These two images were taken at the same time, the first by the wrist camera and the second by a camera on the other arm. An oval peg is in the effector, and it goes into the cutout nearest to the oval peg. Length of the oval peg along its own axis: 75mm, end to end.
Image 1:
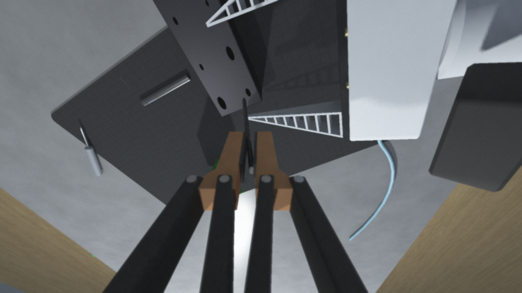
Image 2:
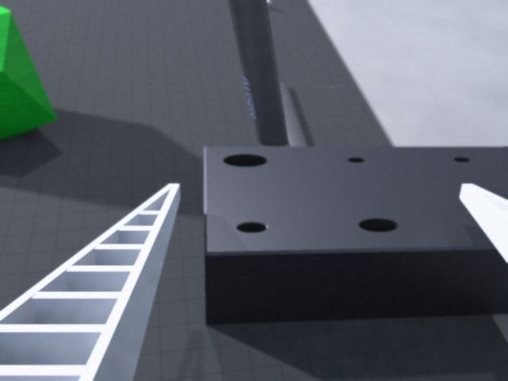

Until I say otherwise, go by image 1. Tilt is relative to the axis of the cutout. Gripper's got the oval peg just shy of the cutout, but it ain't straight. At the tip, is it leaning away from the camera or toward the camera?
Toward
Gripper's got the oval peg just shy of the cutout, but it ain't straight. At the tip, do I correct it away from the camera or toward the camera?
Away
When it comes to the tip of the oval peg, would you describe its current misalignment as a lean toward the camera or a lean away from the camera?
Toward
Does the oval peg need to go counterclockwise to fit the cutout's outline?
Yes
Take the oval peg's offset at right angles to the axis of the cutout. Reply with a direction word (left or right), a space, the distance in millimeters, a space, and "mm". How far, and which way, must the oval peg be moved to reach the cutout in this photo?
right 2.2 mm
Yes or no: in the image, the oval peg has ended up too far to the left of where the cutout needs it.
Yes
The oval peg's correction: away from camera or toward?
Away from the camera.
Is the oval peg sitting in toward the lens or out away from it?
in
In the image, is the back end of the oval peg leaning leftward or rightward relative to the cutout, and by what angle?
Rightward, 9°
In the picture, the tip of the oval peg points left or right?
left
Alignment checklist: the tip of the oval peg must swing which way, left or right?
right
